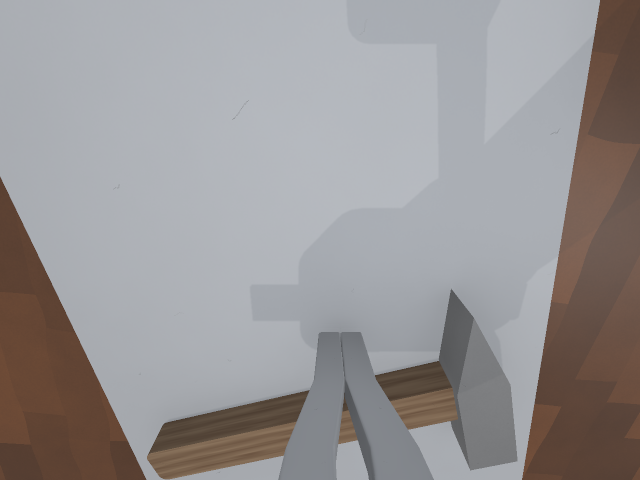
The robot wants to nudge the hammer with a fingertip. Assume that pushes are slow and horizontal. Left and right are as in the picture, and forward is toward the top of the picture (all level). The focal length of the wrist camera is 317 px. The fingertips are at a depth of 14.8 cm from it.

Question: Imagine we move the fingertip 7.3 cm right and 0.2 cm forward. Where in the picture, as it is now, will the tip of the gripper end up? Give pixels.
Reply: (496, 336)

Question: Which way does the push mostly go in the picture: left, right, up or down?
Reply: right

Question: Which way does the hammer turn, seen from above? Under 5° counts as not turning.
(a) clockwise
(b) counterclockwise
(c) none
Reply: a
